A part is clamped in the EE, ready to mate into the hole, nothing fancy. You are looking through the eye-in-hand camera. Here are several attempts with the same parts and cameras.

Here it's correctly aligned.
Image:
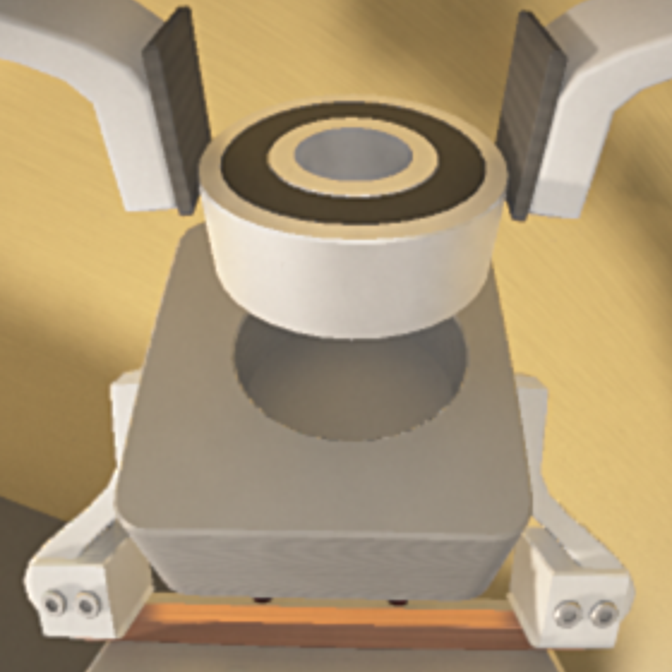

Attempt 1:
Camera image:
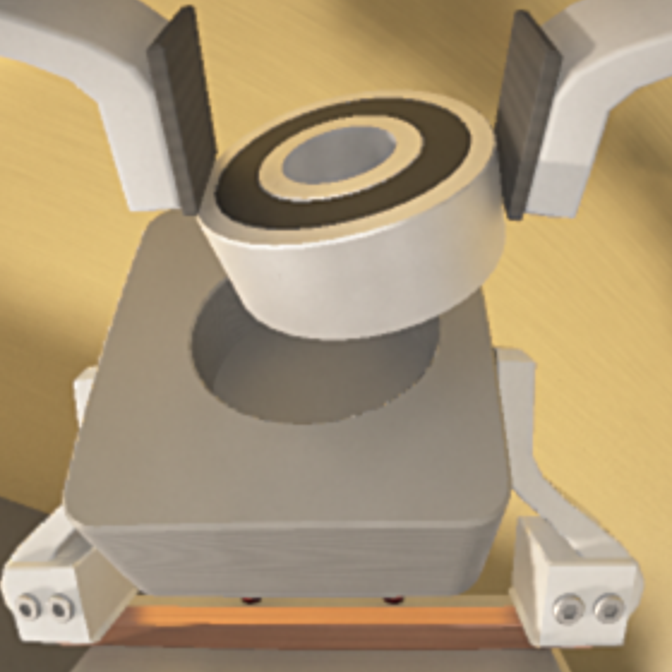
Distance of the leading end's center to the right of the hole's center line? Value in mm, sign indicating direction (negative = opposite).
9.0

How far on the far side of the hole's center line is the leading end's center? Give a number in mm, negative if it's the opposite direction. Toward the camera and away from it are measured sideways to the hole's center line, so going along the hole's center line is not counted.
1.5

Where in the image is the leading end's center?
(366, 241)

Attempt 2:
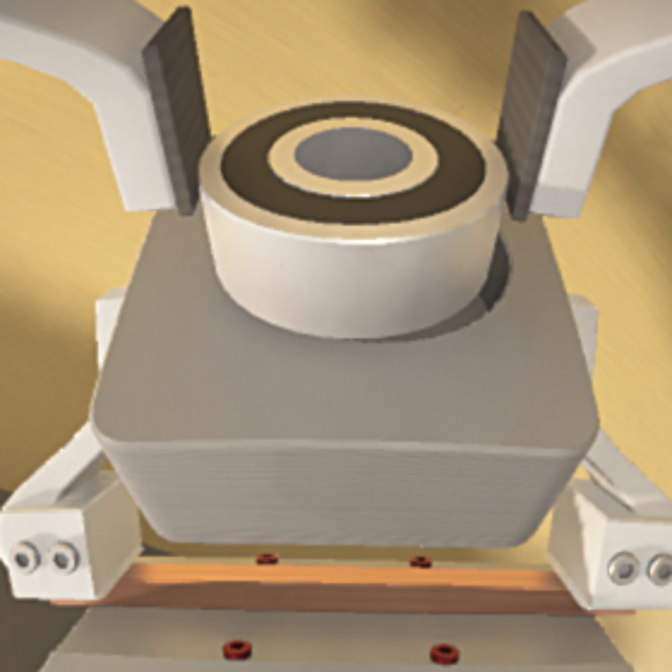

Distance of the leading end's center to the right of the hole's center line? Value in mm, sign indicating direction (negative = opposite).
-3.3

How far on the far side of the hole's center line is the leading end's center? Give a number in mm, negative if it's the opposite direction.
-1.9

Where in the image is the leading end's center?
(352, 242)

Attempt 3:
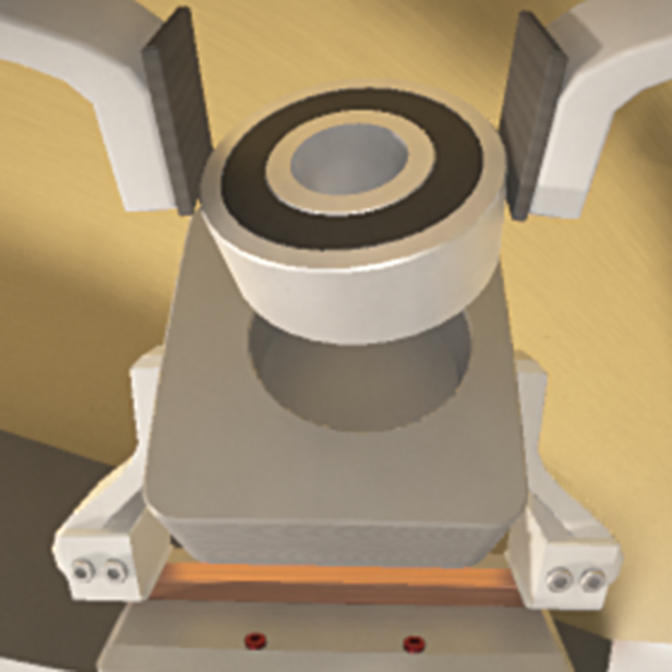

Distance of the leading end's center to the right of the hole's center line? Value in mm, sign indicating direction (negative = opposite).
-0.1

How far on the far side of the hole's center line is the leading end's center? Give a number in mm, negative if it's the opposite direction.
0.2

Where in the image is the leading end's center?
(363, 234)

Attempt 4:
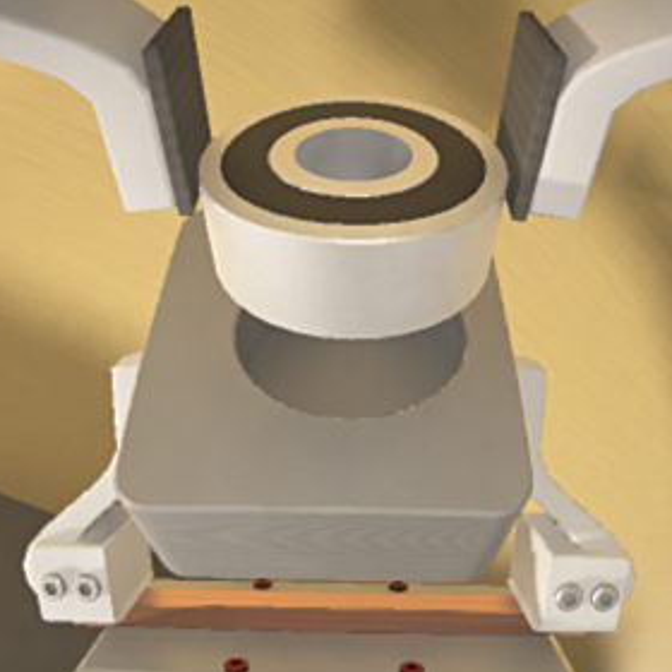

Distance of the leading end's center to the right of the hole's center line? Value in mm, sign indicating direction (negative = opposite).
0.1

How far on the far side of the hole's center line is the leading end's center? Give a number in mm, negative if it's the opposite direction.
-3.1

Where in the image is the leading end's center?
(352, 242)

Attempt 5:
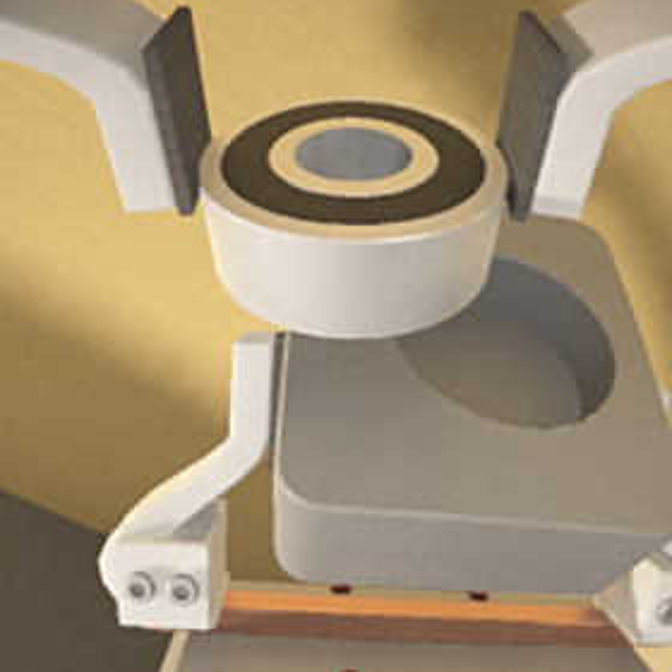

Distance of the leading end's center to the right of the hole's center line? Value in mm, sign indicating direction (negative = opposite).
-26.5

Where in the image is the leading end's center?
(352, 242)

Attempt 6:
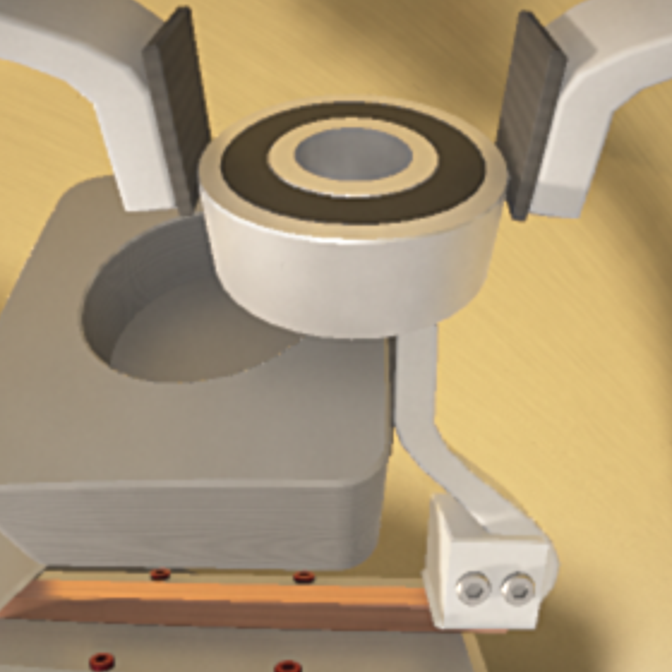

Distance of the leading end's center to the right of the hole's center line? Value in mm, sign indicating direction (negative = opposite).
22.4

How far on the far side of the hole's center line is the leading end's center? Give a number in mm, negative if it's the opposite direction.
-3.3

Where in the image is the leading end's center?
(352, 242)

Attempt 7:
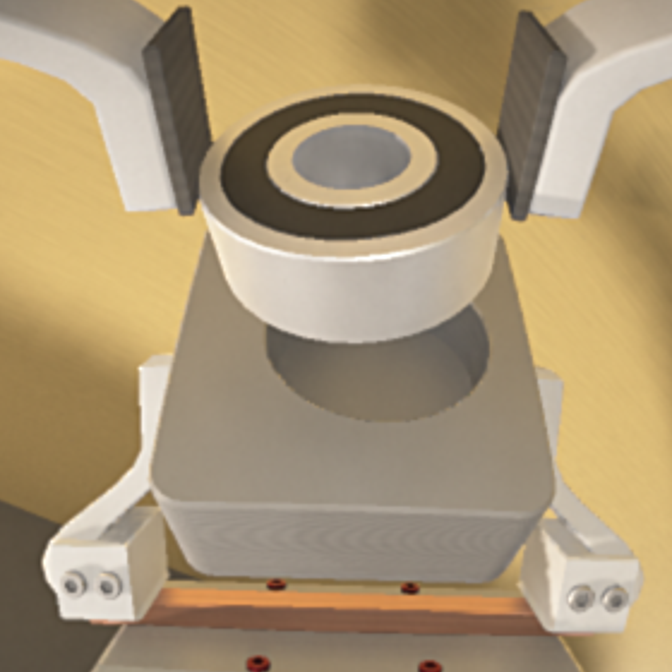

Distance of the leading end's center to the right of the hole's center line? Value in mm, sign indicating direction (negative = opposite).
-4.5

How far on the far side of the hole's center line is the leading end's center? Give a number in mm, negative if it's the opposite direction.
-4.1

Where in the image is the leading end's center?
(357, 237)
